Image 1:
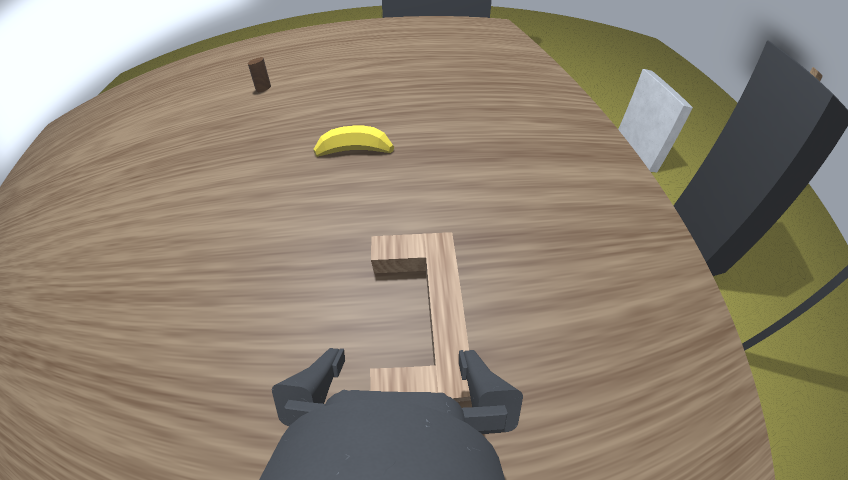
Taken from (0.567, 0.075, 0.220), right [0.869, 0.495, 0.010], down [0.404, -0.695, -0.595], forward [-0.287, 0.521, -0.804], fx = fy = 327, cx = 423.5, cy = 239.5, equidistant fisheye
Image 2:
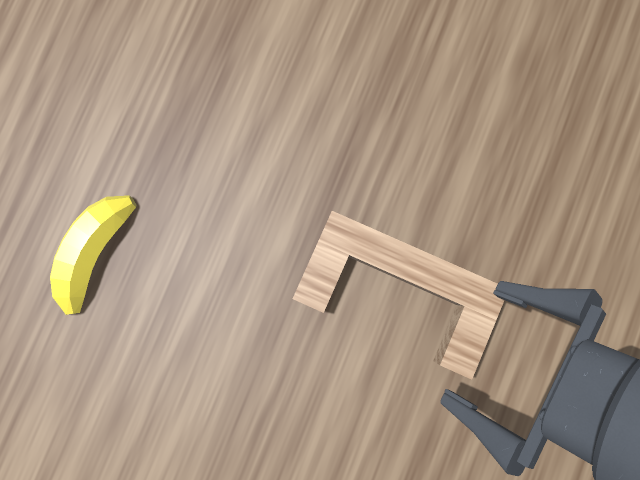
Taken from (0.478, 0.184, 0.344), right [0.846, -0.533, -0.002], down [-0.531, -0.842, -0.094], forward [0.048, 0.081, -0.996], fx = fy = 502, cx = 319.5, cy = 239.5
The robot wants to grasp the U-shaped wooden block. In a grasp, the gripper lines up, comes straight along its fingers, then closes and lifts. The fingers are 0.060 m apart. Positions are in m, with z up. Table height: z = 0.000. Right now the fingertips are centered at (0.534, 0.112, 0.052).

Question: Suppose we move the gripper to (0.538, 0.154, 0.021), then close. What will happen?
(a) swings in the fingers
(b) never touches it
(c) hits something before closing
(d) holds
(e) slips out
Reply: e

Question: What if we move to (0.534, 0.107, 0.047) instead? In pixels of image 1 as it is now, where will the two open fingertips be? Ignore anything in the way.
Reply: (341, 364) and (453, 366)

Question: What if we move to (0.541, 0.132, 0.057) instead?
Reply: (375, 327) and (488, 327)

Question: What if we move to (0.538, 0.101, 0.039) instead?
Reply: (344, 379) and (452, 381)

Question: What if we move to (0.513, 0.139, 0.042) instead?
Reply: (346, 305) and (445, 306)

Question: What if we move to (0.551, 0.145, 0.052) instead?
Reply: (403, 321) and (511, 319)

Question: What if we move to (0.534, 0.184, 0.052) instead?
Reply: (413, 257) and (509, 257)

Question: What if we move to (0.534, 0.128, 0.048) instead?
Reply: (362, 334) and (470, 334)
